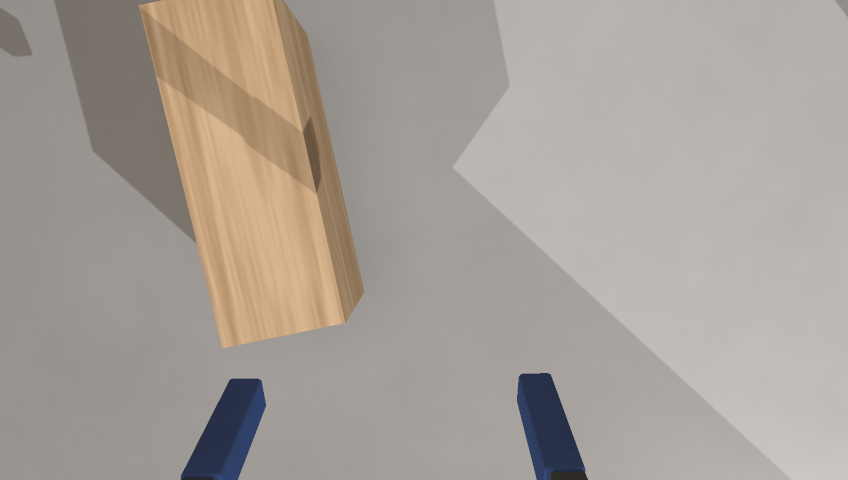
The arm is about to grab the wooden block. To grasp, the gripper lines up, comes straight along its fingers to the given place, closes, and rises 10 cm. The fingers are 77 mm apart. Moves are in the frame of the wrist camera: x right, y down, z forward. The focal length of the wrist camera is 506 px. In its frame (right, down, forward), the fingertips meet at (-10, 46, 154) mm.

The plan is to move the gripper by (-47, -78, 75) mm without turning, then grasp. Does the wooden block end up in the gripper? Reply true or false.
true

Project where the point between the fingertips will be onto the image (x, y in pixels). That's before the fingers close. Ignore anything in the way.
(298, 169)

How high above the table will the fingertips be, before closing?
24 mm
